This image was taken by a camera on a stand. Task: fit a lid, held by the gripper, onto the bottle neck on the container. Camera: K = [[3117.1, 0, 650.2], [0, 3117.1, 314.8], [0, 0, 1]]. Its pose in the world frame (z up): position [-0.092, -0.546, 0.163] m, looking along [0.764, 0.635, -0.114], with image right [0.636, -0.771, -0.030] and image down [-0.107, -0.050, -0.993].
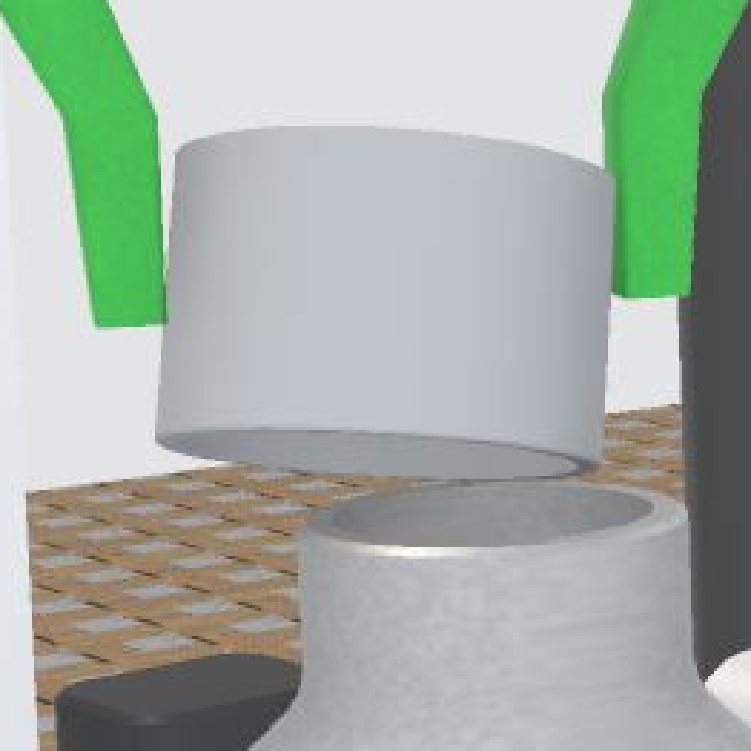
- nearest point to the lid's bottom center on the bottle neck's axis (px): [490, 451]
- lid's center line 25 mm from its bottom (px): [394, 213]

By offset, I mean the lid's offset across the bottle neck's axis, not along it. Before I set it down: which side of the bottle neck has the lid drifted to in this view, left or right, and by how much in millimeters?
Left, 11.3 millimeters

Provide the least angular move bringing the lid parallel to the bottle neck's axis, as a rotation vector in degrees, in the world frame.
[6, -15, 0]
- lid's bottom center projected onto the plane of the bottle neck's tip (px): [381, 517]
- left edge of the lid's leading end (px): [154, 444]

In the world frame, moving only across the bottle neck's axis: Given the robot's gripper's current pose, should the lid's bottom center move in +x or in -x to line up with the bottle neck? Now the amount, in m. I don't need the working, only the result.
+x, 0.0081 m

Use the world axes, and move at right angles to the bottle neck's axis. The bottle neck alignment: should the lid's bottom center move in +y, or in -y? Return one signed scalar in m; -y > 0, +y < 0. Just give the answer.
0.0079

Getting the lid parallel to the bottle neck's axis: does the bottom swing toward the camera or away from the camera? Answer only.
away

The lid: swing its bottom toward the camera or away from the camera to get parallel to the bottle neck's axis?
away

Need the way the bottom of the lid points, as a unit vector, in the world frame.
[-0.25, -0.11, -0.96]
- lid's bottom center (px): [378, 456]
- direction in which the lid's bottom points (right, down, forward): [-0.05, 0.99, -0.15]

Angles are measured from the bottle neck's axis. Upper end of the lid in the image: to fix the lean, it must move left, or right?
left
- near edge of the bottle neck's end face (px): [497, 547]
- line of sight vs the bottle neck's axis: 80°
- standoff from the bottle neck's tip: 0.0063 m
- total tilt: 16°
